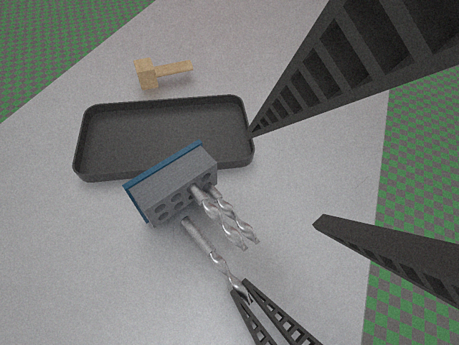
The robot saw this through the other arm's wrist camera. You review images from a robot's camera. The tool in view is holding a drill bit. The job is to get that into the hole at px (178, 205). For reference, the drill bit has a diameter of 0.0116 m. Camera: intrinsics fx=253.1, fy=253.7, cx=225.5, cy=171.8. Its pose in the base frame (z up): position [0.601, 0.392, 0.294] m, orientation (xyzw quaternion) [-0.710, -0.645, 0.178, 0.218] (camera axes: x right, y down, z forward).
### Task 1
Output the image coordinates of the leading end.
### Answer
(185, 218)
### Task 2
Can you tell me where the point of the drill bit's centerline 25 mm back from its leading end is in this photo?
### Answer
(198, 236)
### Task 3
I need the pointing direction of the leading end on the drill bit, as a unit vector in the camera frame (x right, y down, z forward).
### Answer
[-0.64, -0.66, 0.39]
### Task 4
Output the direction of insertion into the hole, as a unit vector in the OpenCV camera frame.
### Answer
[-0.64, -0.65, 0.40]
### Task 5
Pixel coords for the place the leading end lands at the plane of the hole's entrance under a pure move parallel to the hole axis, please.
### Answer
(181, 214)
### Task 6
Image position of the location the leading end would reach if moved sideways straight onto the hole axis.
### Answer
(182, 210)
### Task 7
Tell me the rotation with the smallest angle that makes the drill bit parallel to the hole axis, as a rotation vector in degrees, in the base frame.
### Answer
[0, -1, 0]
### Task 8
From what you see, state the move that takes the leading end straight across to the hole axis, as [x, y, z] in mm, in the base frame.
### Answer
[0.1, -0.2, 21.8]
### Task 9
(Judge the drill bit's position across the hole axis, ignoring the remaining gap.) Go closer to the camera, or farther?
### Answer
Closer.
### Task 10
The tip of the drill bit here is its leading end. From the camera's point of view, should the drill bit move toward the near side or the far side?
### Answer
Toward the near side.
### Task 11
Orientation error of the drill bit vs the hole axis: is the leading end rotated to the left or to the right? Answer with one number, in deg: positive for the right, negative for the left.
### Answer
0
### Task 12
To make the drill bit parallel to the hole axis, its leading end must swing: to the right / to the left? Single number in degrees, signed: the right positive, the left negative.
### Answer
0
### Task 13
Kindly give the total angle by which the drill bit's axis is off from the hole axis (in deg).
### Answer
1
